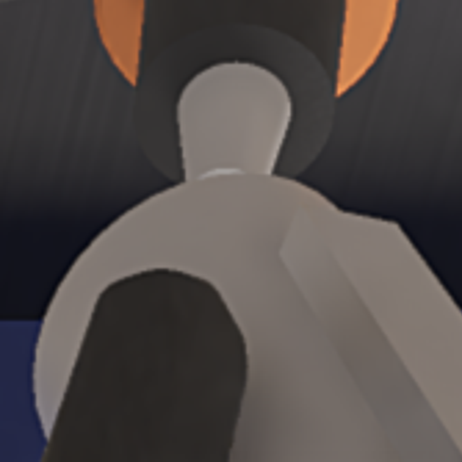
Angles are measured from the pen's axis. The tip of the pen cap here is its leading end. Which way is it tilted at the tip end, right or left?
left
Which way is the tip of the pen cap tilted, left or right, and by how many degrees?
Left, 18 degrees
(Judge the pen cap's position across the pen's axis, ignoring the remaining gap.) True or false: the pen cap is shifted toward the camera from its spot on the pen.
True
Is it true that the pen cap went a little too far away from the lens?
No
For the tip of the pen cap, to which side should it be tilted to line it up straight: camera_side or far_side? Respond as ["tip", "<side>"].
["tip", "camera_side"]
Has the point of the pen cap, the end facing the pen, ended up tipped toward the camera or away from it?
Away from it
